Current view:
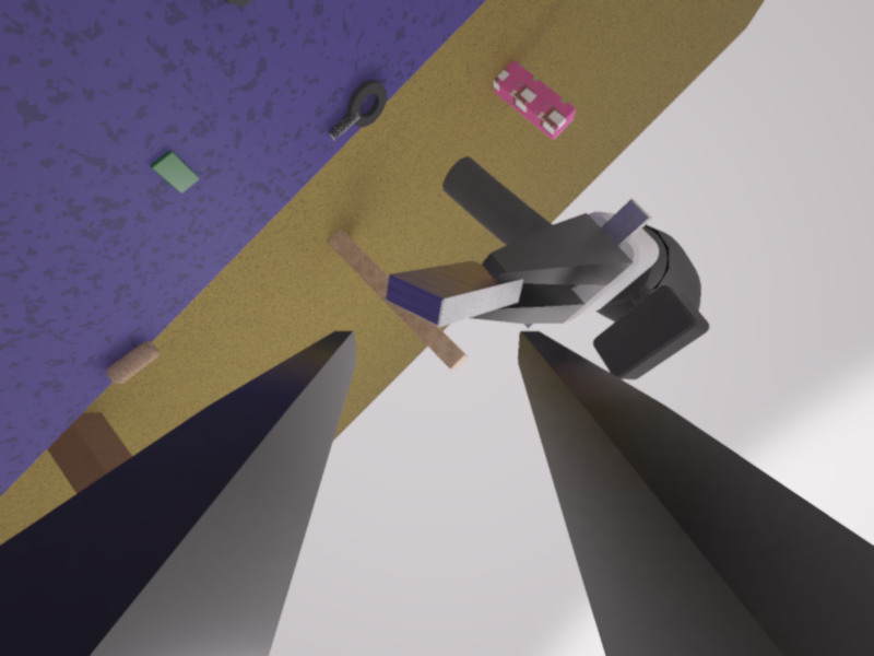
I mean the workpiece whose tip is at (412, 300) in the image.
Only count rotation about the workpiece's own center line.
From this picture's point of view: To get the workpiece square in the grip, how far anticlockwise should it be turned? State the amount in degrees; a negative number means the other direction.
-30.0
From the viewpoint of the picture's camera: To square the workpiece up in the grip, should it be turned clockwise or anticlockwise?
Clockwise
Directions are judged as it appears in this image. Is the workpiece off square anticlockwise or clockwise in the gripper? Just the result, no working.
Anticlockwise
